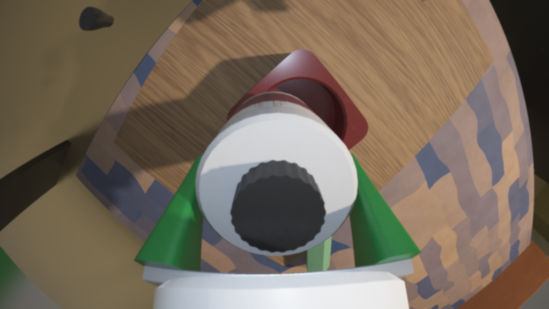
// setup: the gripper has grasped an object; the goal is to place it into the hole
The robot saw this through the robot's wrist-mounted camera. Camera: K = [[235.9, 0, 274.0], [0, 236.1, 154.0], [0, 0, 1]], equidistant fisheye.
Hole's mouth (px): (300, 125)
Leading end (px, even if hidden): (273, 136)
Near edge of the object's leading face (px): (266, 94)
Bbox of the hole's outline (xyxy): [255, 79, 344, 166]
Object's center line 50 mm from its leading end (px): (275, 163)
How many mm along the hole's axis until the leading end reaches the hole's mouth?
Unclear from this far: probably 8 to 27 mm. A closer look would settle it.
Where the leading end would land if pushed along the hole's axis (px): (273, 129)
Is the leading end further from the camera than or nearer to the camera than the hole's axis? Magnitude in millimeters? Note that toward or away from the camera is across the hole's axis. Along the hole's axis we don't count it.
Further, 0.3 mm
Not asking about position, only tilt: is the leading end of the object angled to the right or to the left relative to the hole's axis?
Left
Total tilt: 3 deg
